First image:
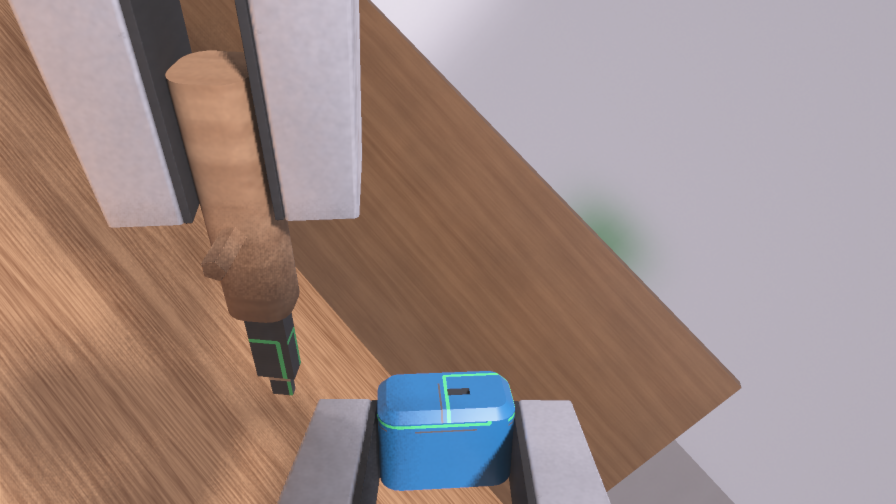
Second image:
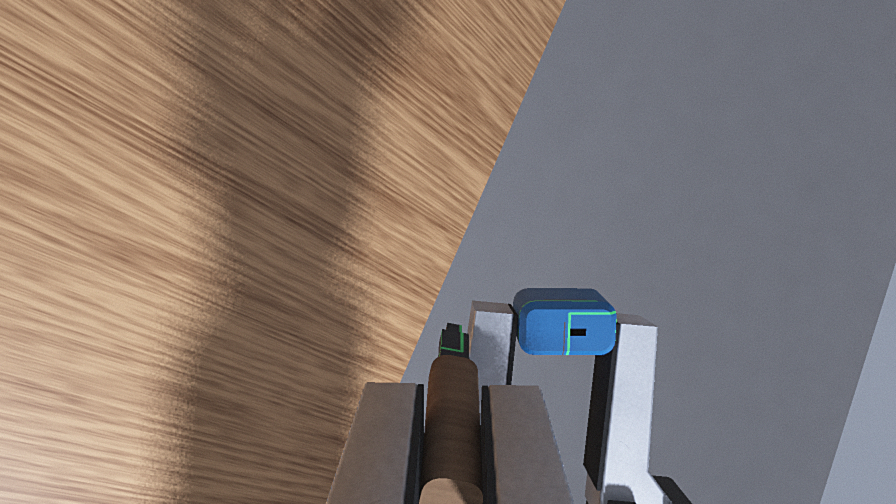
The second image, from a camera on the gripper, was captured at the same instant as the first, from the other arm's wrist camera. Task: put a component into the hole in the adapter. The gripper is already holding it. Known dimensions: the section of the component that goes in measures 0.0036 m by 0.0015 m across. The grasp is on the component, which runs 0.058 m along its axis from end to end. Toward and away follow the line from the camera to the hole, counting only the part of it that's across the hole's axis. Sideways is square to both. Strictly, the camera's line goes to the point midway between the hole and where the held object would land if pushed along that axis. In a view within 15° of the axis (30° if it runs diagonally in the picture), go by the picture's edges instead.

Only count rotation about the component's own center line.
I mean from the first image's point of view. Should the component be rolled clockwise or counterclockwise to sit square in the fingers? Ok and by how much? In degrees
counterclockwise, 11°

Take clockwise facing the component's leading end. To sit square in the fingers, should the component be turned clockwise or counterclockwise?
clockwise
